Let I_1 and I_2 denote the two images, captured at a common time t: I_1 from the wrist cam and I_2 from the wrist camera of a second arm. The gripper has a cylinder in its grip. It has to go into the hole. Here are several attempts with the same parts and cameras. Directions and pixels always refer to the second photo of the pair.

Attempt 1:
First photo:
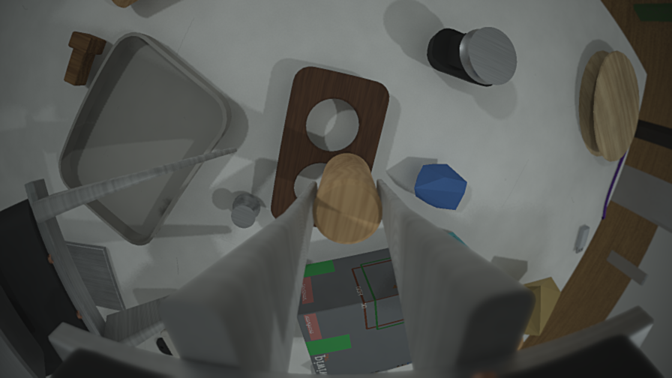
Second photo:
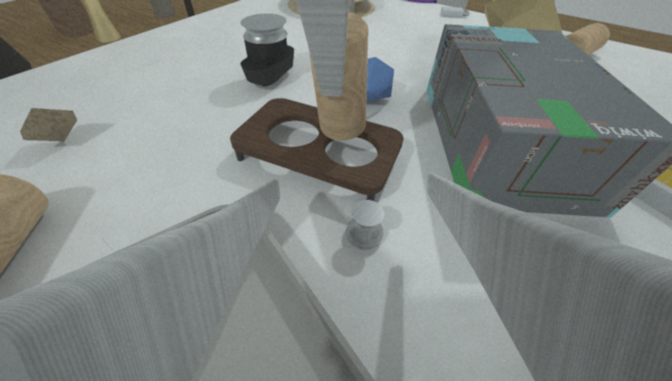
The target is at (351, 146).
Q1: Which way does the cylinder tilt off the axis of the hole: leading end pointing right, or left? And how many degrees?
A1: Right, 4.5 deg
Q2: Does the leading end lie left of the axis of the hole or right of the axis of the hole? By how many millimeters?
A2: Left, 6.7 mm
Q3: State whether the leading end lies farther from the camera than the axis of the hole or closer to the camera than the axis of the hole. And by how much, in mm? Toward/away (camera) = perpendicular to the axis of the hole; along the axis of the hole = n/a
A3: Farther, 18.0 mm
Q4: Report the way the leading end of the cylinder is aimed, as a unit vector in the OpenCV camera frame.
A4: [0.05, 0.55, 0.83]

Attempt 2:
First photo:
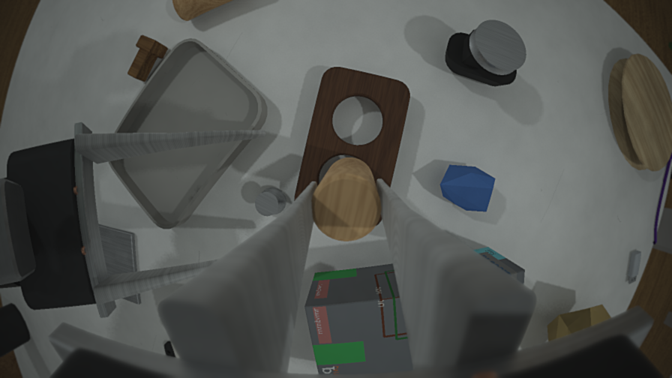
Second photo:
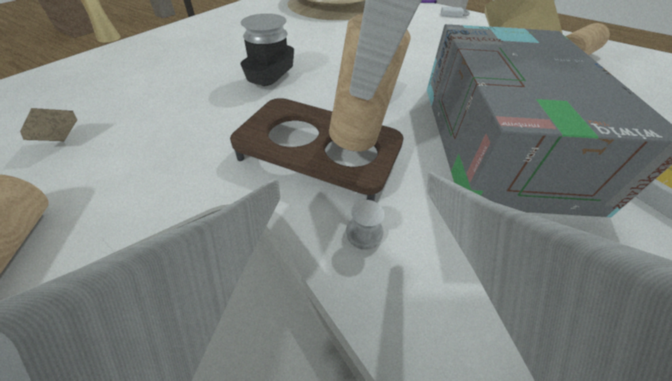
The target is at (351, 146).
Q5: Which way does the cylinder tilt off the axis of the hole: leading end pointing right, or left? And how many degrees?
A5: Left, 7.2 deg
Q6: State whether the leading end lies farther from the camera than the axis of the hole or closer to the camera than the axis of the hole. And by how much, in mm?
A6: Farther, 3.8 mm
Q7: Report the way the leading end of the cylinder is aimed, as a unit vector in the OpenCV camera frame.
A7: [-0.16, 0.64, 0.75]

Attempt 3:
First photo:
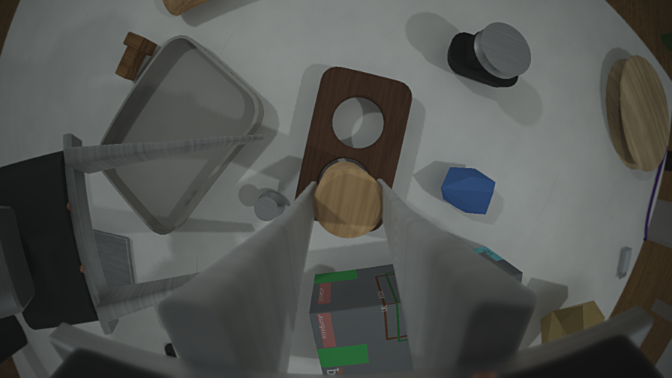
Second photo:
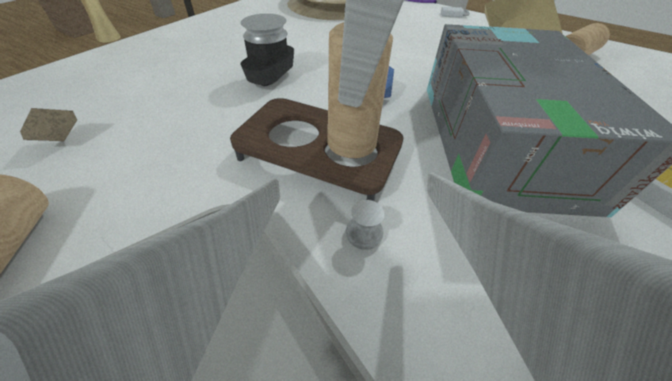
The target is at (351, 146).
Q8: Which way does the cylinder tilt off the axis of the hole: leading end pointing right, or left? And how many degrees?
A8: Right, 0.1 deg
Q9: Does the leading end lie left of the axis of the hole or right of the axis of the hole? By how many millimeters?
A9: Left, 0.1 mm
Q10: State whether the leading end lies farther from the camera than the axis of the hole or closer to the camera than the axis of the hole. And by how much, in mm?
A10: Closer, 0.1 mm
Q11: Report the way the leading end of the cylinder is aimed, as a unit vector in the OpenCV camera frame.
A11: [-0.04, 0.68, 0.73]
